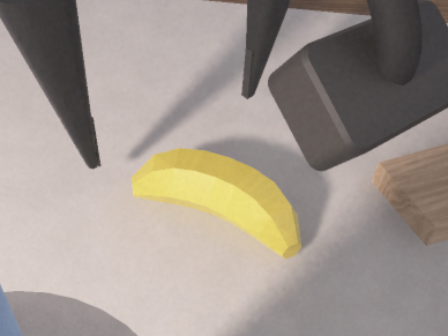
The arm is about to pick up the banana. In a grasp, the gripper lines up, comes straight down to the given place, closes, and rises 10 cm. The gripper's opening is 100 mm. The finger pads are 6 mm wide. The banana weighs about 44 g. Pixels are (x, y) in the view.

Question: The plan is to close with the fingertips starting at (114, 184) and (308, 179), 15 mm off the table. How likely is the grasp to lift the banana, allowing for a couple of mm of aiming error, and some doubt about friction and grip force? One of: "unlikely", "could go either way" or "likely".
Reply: unlikely
